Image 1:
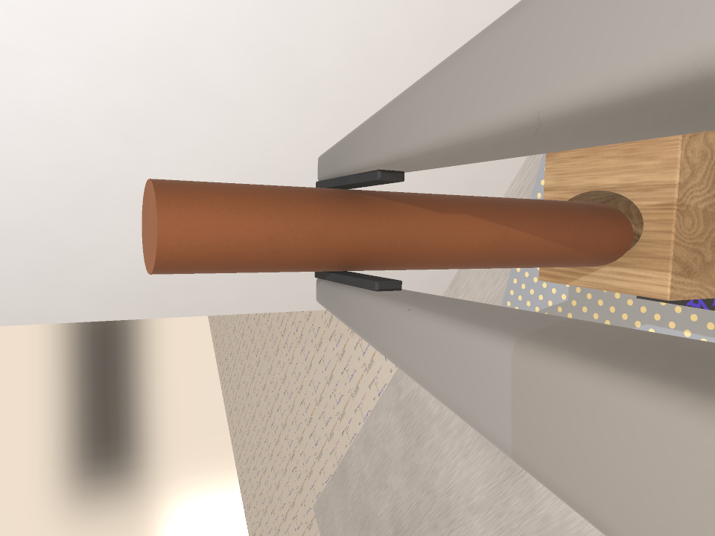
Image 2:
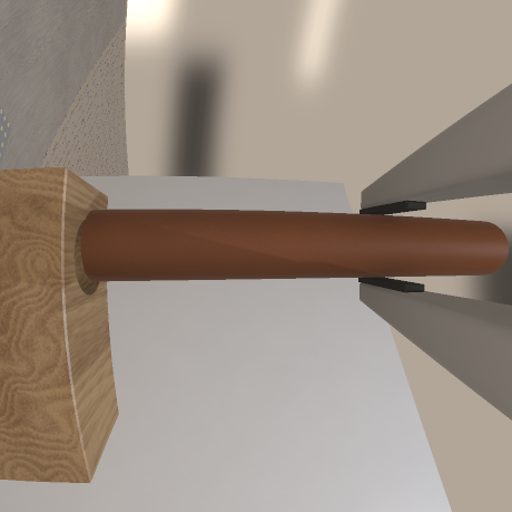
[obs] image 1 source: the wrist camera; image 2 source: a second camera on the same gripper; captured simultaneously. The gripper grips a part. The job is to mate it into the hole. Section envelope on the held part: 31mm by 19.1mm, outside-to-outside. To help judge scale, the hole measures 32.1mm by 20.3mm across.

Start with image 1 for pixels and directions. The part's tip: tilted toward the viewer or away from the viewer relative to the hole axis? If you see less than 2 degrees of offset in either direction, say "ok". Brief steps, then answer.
If it were straight, the part would be seen about 42° from end-on
It's seen about 42° from end-on
Its rear end leans 42 - 42 = 0°
Answer: ok
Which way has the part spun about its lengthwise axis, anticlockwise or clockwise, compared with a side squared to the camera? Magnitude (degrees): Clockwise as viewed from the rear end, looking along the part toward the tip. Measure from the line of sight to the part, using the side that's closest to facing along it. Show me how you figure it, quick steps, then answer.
Across its tip, its midline runs from [586, 266] to [589, 202]
Square to the camera, that would run from [586, 266] to [589, 202]
So it's rolled about 0°
Answer: 0 degrees
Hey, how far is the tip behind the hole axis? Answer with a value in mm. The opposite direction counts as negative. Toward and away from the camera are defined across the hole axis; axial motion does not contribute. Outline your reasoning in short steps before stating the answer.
Image 1: tip at [587, 234], hole at [595, 225]
Image 2: tip at [95, 245], hole at [90, 256]
Let g be the gap along the axis, d the offset away from image 1's camera, and s the offset downward in image 1
s ≈ 2.9 mm
In image 1 it looks 1.8 mm out along the axis: 0.66 g + 0.75 d - 0.01 s = 1.8
In image 2 it looks 1.5 mm out along the axis: 0.97 g + 0.25 d = 1.5
Solving: g = 1.2 mm, d = 1.4 mm
Answer: 1.4
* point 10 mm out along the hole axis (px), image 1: [570, 224]
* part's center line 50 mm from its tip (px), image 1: [448, 232]
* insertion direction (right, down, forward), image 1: [0.90, -0.01, 0.44]
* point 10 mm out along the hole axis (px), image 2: [124, 256]
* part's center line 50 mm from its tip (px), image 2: [270, 244]
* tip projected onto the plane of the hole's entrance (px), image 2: [91, 245]
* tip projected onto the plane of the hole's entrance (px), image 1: [590, 234]
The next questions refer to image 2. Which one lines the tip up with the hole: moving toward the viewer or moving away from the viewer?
toward
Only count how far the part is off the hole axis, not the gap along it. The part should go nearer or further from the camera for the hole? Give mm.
Nearer, 1.4 mm.
